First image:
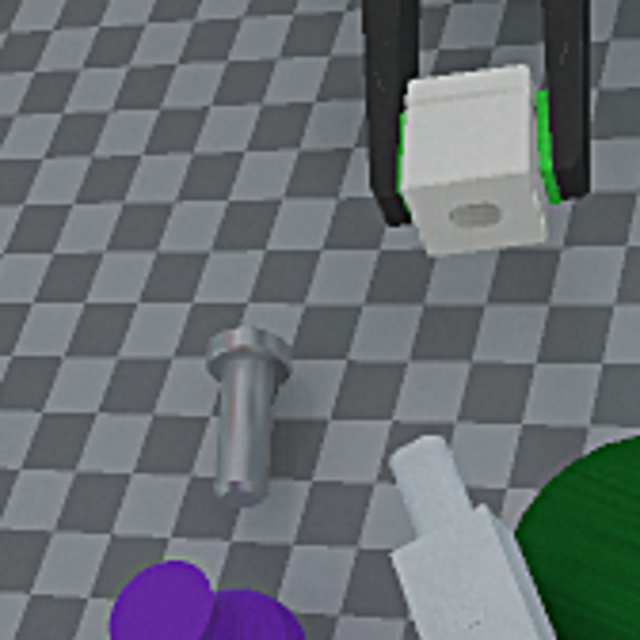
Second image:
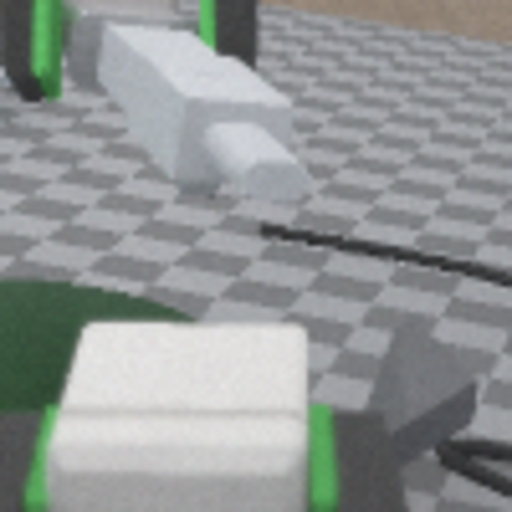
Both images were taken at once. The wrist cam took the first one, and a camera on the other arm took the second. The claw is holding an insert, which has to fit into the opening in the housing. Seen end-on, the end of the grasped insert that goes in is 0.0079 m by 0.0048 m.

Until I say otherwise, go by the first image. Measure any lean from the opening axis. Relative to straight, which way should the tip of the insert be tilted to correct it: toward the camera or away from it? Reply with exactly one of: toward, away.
toward

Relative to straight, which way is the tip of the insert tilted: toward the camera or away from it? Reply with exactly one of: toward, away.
away

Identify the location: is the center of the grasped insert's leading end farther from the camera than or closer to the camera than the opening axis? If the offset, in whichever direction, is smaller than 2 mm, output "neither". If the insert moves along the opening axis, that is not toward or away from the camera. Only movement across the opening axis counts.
Closer

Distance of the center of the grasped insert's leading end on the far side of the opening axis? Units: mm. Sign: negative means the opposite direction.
-3

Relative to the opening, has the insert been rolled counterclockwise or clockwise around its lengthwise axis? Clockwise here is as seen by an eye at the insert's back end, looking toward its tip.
Counterclockwise

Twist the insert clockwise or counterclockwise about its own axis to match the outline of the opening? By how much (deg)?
Clockwise, 10 deg

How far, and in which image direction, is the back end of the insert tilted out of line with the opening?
19° to the right

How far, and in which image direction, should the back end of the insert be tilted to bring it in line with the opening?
19° to the left

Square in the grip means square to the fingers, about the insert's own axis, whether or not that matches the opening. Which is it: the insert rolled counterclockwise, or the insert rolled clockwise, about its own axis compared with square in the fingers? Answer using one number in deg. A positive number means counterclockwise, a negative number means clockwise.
+18

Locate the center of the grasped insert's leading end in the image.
(417, 451)

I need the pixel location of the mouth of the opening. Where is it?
(476, 216)

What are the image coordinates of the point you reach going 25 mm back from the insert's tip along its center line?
(476, 604)

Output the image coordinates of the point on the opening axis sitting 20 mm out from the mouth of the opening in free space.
(473, 319)

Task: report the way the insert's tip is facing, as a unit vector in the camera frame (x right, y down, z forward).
[-0.38, -0.78, 0.51]

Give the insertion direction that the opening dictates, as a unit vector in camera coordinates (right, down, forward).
[-0.05, -0.85, 0.53]

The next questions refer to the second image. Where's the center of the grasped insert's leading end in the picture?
(276, 181)

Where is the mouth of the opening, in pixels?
(195, 409)

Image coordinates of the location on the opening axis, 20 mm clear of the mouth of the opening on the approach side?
(209, 316)

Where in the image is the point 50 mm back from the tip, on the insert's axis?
(160, 71)

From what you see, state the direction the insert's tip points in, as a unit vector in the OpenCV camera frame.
[0.32, 0.18, -0.93]

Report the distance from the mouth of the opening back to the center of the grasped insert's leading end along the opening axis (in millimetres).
45 mm

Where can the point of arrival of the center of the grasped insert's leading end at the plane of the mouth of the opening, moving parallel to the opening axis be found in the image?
(263, 357)

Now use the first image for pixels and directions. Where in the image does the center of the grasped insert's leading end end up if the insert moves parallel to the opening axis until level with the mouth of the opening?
(430, 198)
